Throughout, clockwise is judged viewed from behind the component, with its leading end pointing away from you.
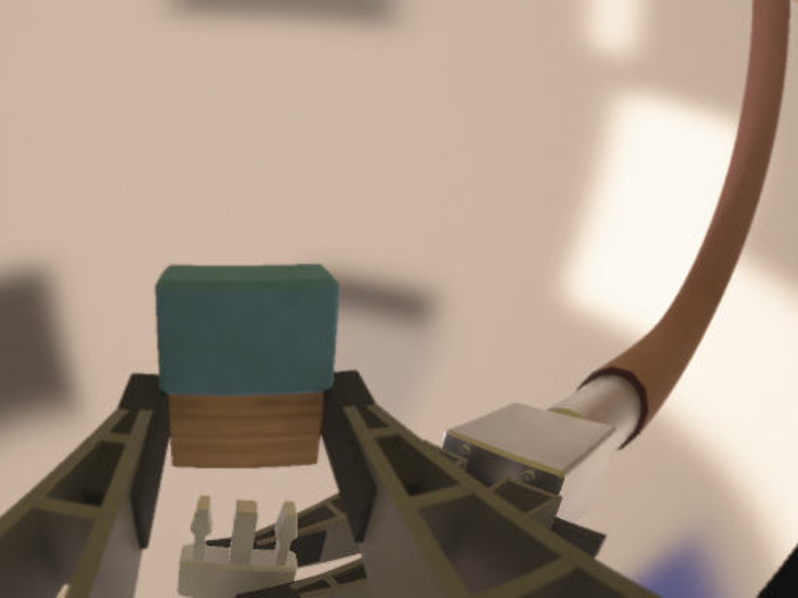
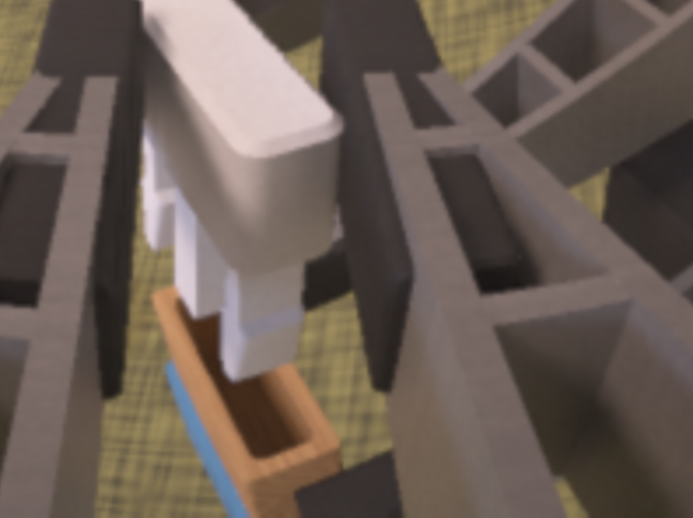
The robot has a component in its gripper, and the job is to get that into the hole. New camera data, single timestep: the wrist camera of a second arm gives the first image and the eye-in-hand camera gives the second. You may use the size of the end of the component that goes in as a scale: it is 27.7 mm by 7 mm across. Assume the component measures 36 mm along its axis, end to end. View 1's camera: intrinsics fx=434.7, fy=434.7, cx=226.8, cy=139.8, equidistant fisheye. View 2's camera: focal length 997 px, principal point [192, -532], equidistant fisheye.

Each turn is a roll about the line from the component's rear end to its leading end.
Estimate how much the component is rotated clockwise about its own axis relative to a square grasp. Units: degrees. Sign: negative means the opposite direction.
-22.4
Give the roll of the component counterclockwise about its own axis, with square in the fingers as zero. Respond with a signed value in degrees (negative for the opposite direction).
+22.4
